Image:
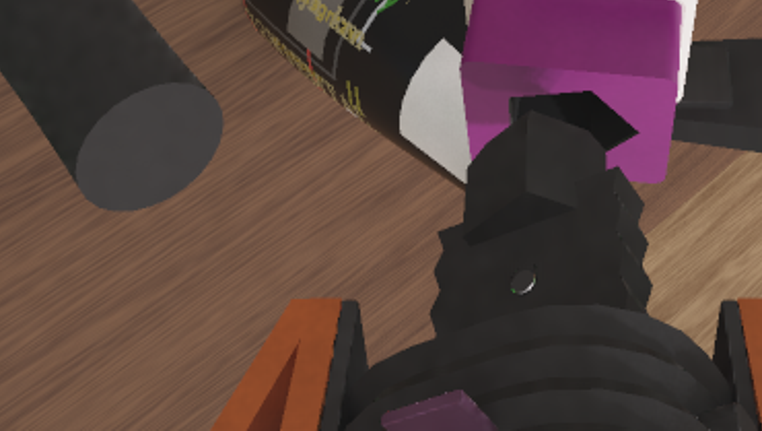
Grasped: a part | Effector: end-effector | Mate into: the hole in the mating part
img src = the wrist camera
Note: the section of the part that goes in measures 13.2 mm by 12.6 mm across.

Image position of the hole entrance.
[567, 126]
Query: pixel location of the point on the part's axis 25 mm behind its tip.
[539, 378]
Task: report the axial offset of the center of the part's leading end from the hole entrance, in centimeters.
0.54 cm
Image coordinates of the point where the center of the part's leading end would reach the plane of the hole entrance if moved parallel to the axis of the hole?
[546, 101]
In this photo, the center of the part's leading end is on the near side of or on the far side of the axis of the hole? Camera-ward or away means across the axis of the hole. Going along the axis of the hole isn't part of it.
near side
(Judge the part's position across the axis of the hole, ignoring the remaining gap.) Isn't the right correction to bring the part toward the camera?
No
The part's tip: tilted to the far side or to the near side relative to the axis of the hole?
far side
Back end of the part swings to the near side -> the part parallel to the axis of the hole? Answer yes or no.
no
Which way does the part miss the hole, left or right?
left
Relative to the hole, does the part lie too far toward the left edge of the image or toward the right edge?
It lies too far toward the left edge.
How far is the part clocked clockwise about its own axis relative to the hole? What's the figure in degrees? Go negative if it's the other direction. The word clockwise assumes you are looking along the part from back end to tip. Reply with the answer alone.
-28
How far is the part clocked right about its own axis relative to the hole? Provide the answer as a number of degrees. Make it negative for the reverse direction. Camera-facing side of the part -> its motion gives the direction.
-28
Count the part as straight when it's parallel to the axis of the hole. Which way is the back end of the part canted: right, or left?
It's canted right.
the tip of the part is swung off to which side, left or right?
left
